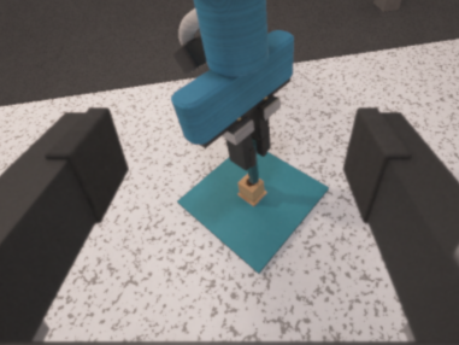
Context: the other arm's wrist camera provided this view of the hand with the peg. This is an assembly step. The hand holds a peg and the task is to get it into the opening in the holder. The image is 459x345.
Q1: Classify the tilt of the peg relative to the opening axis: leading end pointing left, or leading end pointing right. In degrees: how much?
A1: left, 0.8 deg

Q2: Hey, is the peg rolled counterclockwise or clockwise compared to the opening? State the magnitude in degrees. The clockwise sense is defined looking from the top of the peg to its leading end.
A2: Can't tell exactly from this view: probably between 15.0 deg clockwise and 18.0 deg counterclockwise. A closer look or another angle would help.

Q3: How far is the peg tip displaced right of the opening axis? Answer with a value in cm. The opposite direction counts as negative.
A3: +0.44

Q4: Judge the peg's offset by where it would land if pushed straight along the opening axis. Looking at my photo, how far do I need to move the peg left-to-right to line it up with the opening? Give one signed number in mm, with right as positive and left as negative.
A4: -4.4 mm

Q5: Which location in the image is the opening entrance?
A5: (250, 182)

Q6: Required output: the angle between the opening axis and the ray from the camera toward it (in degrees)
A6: 37.0 deg

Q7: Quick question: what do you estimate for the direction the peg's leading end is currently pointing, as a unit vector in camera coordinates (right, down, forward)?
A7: [0.07, 0.70, 0.71]

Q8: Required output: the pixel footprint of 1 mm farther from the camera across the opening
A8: 0.7

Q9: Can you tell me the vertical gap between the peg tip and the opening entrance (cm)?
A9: 0.56 cm

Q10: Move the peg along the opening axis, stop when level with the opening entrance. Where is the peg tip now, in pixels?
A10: (254, 183)
